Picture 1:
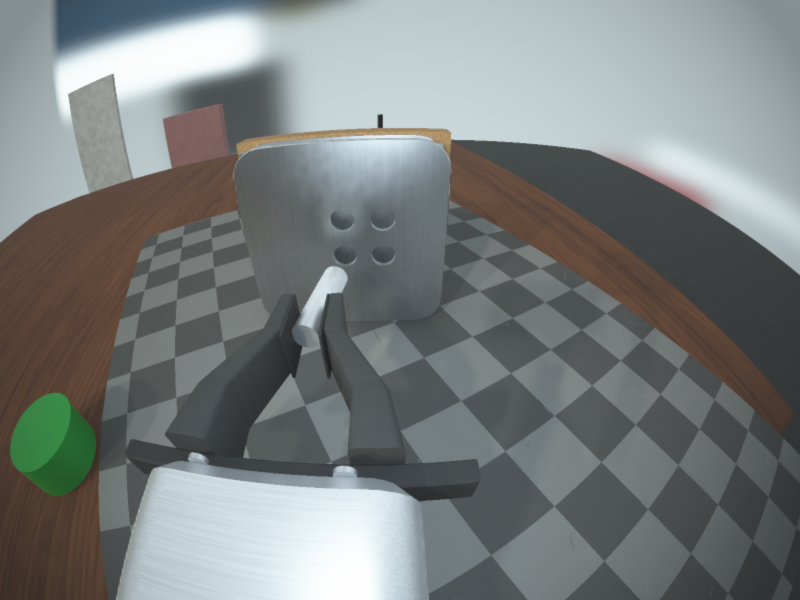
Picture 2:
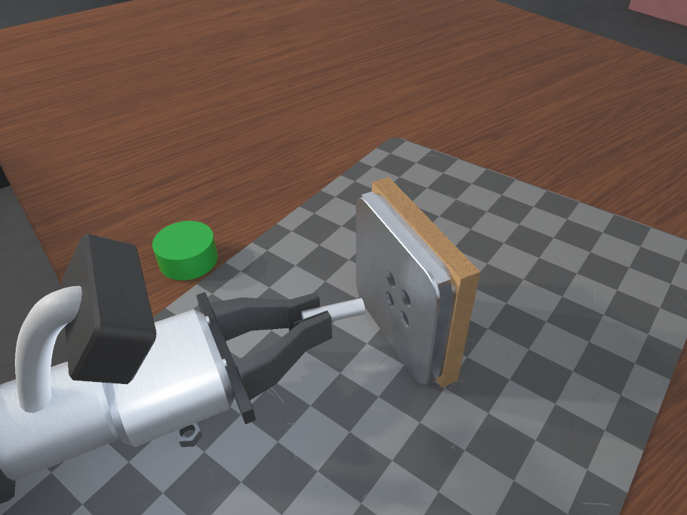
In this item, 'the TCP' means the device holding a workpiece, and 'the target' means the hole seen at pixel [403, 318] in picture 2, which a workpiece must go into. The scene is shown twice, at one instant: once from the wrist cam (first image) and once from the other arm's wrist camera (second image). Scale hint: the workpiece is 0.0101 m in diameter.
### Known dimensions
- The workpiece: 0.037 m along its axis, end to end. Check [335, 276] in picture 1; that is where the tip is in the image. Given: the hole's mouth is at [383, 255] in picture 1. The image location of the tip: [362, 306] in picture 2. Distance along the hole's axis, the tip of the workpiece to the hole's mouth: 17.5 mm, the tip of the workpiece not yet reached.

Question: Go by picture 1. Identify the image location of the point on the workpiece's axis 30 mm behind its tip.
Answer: [312, 322]

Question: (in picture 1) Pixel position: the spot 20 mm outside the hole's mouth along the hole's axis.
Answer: [383, 279]

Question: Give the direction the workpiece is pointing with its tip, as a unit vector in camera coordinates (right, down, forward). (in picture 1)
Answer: [0.13, -0.59, 0.80]

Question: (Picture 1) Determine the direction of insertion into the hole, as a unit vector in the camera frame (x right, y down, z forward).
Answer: [-0.04, -0.60, 0.80]

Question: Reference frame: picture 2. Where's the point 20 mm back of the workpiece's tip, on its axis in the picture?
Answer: [331, 313]

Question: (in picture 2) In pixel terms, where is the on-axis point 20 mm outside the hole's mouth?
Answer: [374, 330]

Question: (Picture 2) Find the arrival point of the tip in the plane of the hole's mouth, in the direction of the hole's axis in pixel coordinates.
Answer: [387, 296]

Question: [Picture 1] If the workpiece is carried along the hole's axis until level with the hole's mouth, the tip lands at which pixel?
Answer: [340, 256]

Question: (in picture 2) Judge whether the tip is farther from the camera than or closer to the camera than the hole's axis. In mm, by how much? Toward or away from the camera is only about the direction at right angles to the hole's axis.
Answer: farther, 12.0 mm

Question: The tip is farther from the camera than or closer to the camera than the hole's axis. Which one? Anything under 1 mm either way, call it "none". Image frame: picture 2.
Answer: farther

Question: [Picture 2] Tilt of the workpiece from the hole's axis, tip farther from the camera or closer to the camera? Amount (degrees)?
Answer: closer, 6°

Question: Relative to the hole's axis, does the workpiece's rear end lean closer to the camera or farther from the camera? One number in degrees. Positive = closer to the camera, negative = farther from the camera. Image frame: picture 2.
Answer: -6

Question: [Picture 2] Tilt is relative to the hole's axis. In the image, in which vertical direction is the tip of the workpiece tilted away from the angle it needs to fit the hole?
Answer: Down

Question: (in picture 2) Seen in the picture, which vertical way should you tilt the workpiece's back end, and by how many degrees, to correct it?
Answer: Down, 8°

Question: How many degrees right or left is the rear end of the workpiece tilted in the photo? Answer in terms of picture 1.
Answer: 10° left.

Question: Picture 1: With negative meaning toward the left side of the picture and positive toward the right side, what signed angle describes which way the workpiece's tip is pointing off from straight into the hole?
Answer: +10°
